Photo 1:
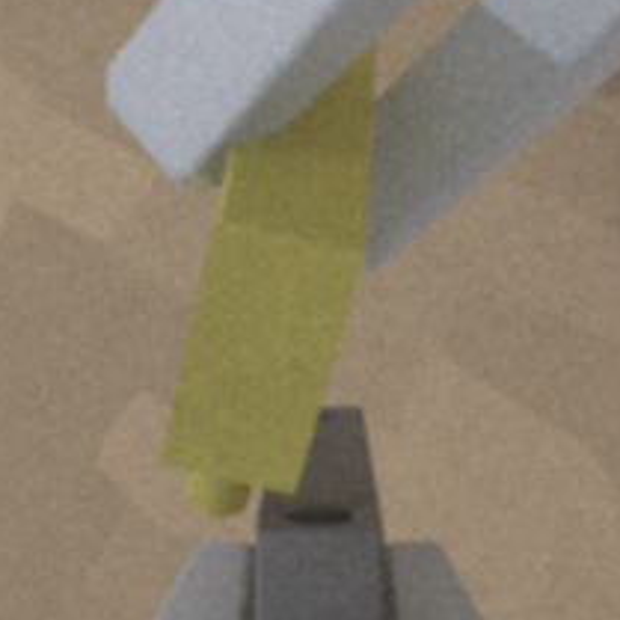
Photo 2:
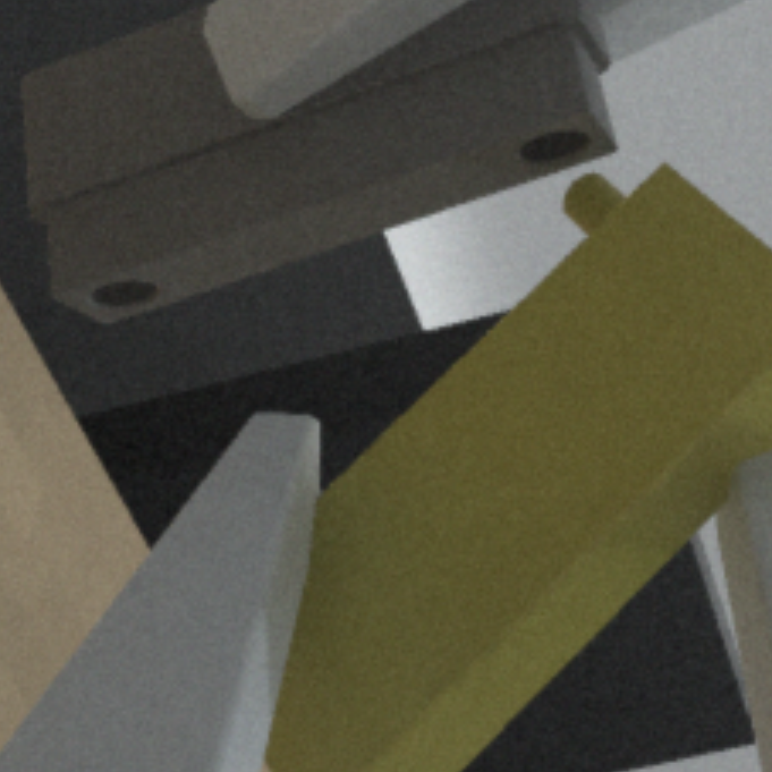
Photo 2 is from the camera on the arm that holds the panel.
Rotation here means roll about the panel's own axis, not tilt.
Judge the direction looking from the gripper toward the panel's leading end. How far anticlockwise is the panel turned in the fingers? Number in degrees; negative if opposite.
30.8
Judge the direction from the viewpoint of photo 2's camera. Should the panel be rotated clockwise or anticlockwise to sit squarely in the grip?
clockwise
